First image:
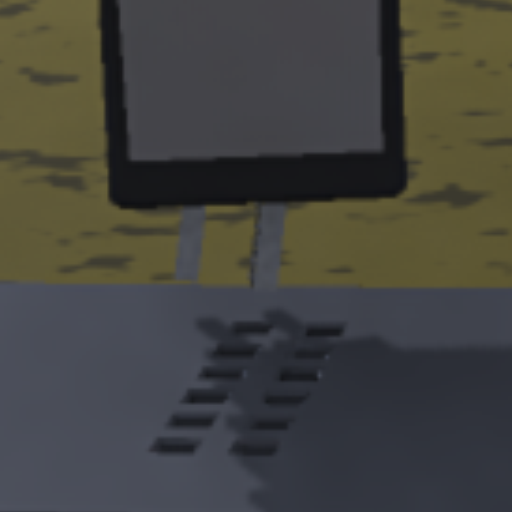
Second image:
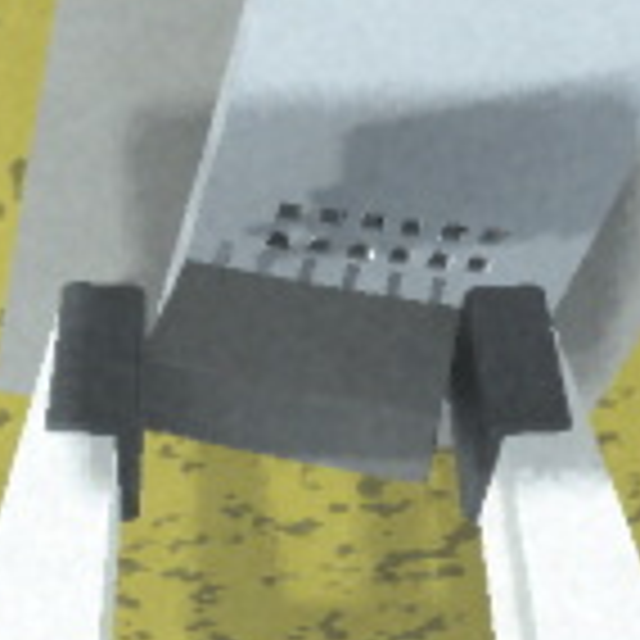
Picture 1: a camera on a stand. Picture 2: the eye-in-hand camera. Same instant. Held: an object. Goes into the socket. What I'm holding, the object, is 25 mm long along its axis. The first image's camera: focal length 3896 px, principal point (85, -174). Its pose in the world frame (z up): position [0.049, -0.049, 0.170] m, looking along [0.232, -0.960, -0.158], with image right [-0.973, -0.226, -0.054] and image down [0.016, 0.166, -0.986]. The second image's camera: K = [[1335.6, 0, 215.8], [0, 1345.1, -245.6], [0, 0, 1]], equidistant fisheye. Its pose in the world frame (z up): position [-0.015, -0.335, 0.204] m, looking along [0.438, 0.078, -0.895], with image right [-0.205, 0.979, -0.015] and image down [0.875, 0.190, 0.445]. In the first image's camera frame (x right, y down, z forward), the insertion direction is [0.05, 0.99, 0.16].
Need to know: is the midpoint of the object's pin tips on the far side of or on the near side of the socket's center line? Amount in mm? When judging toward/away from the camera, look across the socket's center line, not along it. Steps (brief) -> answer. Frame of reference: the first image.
The first image: leading end at (224, 279), socket at (252, 385)
The second image: leading end at (330, 282), socket at (387, 240)
Let g be the gap along the axis, d the offset away from the first image's camera, and s the offset to the right in the first image
s ≈ -1.6 mm
In the first image it looks 7.1 mm out along the axis: 0.95 g + 0.3 d = 7.1
In the second image it looks -7.2 mm across the axis (right is positive): -0.99 d + 0.16 s = -7.2
Solving: g = 5.3 mm, d = 7.0 mm
Answer: Far side, 7.0 mm

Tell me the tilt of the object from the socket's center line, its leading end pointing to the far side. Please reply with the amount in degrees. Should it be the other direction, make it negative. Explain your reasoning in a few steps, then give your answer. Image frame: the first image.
If it were straight, the object would be seen about 74° from end-on
It's seen about 89° from end-on
Its back end leans 89 - 74 = 15° to the far side, so its leading end points to the near side
Answer: -15

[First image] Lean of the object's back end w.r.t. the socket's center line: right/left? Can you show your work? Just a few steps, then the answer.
Leading end at (224, 279)
10 mm back along its center line: (241, 131)
If it were straight, that would be at (217, 135)
The difference has a component of 24.1 px right
At about 14.86 px/mm, that's 24.1 / 14.86 = 1.6 mm
Its back end leans asin(1.6 / 10) = 9° that way, so its leading end points left
Answer: Right

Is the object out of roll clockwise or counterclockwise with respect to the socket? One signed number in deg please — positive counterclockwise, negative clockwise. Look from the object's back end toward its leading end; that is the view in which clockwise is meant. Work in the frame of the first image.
11
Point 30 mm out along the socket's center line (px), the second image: (408, 444)
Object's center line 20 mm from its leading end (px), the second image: (294, 394)
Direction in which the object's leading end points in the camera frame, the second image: [0.26, -0.28, 0.93]
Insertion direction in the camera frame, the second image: [0.01, -0.45, 0.90]
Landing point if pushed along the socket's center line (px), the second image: (328, 250)
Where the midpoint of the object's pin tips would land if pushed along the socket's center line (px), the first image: (228, 354)
